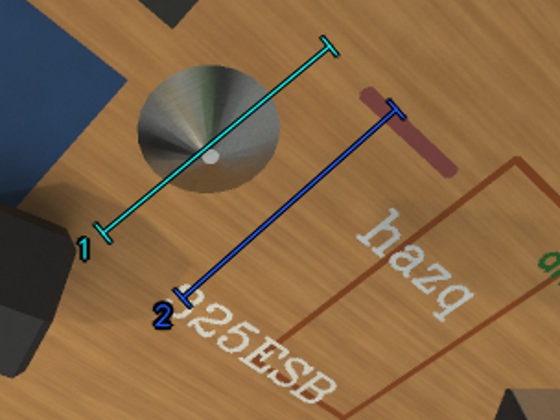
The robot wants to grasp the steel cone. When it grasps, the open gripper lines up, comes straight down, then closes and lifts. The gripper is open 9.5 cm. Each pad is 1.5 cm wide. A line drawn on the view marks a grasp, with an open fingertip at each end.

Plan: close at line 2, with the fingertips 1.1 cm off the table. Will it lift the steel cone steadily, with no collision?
No.
